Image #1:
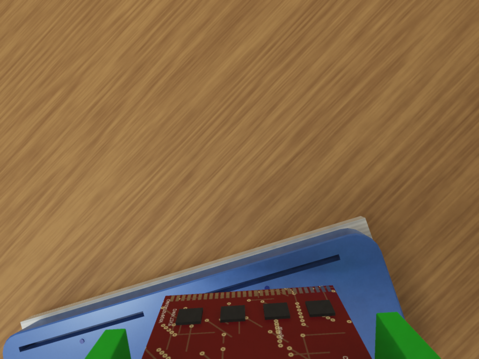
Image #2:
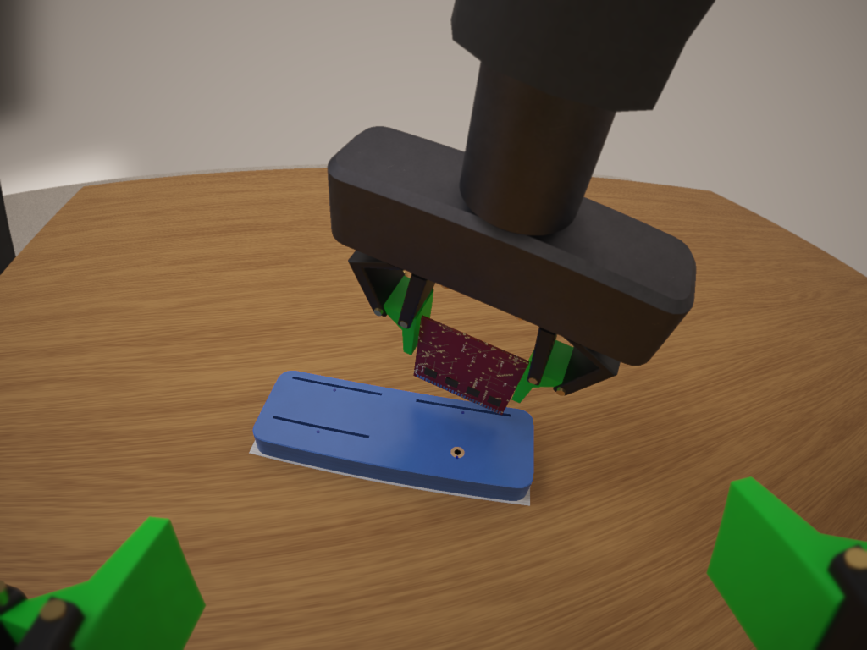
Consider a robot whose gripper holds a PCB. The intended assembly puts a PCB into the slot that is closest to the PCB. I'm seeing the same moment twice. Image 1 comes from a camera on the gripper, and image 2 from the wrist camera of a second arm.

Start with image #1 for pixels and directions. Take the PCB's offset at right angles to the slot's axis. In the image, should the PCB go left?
No

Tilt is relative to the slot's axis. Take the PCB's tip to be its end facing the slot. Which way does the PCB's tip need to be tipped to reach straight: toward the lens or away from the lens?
Away from the lens, by 12°.

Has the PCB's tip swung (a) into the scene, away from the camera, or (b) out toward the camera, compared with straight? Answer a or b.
b

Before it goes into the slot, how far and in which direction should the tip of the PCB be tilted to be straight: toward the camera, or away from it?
12° away from the camera

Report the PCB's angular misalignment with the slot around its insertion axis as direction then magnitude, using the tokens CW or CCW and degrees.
CW 15

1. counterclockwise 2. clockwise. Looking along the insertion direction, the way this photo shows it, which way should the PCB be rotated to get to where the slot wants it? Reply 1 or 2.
1

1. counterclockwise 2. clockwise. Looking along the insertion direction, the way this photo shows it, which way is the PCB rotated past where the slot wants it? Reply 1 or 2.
2

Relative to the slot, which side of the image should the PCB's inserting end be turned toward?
Right

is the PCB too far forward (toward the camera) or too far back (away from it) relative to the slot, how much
too far back, 2.7 mm

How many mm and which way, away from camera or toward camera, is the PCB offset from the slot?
2.7 mm away from the camera.
